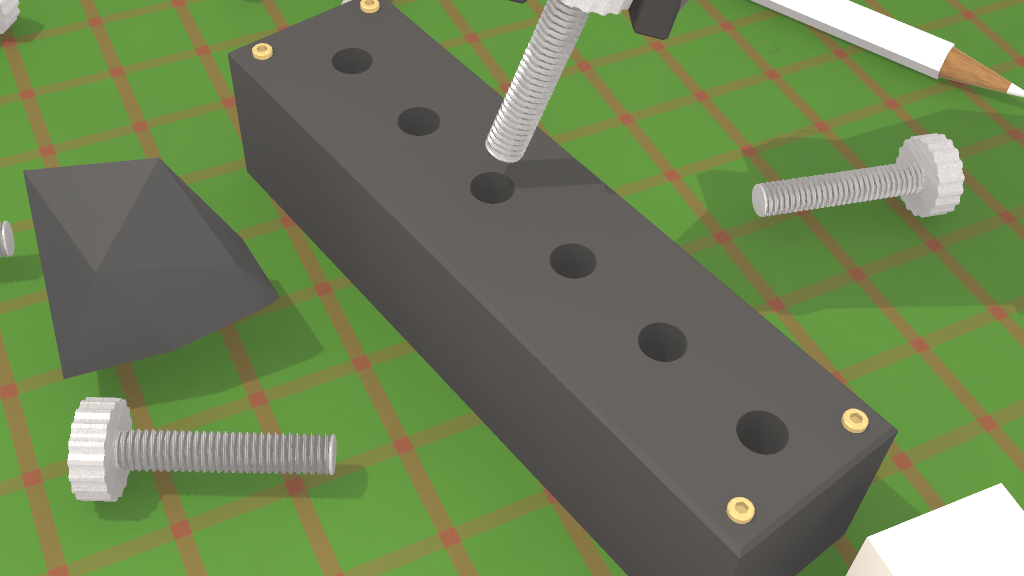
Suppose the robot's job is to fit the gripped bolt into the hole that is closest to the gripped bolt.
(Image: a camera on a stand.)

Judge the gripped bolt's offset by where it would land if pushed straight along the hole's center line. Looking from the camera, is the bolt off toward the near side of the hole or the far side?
Far side
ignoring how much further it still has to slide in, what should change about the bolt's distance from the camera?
make it closer
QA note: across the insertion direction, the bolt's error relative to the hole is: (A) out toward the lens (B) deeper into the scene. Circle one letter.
B
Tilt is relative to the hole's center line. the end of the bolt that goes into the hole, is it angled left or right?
left
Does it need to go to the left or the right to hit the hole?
left
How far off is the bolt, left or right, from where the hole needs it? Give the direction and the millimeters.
1.8 mm right
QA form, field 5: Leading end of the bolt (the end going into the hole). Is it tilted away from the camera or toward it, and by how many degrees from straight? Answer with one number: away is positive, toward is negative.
-3°
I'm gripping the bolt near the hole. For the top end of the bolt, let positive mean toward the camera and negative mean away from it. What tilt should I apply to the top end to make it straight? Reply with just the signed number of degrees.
3
